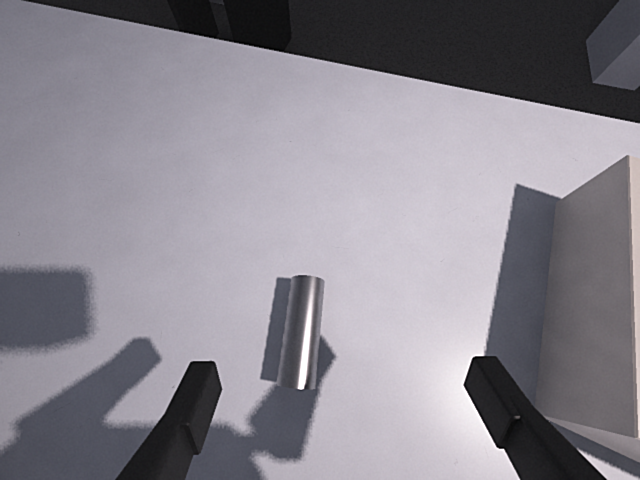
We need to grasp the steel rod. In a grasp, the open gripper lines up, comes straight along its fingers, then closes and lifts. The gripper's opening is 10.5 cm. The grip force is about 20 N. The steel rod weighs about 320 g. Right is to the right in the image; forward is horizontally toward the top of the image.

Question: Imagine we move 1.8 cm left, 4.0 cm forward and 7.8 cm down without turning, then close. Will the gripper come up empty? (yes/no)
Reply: no
